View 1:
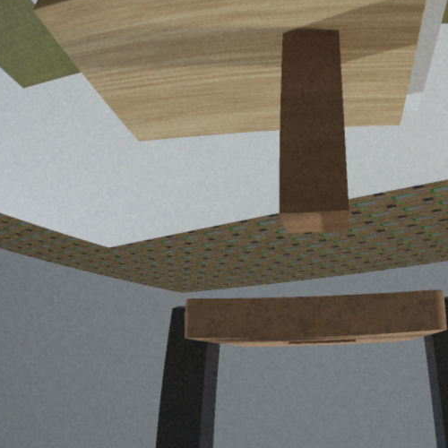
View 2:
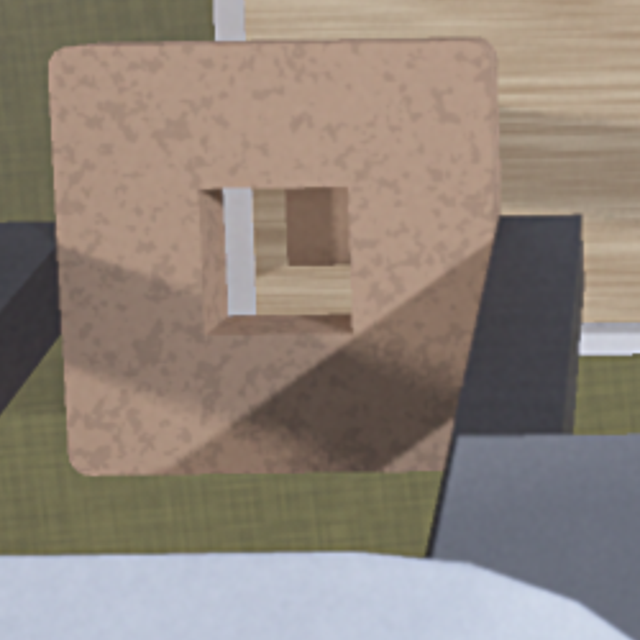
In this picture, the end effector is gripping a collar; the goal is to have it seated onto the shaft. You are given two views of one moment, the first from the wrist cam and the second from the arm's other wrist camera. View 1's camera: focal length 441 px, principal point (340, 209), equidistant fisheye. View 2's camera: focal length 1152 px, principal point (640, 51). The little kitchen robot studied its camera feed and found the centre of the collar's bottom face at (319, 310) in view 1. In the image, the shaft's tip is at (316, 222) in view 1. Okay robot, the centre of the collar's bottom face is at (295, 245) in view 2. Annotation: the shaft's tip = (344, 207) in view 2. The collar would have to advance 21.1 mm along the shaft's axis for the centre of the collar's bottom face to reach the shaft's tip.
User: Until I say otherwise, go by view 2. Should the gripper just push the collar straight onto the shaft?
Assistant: Yes. It's lined up and straight, so guide it straight on.
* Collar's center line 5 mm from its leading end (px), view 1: (319, 332)
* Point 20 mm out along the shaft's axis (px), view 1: (318, 305)
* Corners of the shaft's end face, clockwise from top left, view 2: (283, 150), (400, 148), (404, 264), (287, 266)
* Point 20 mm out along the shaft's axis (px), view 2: (299, 243)
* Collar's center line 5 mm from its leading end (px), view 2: (282, 256)
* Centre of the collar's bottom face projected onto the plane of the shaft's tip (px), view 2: (343, 207)
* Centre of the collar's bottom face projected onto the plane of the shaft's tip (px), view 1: (316, 222)
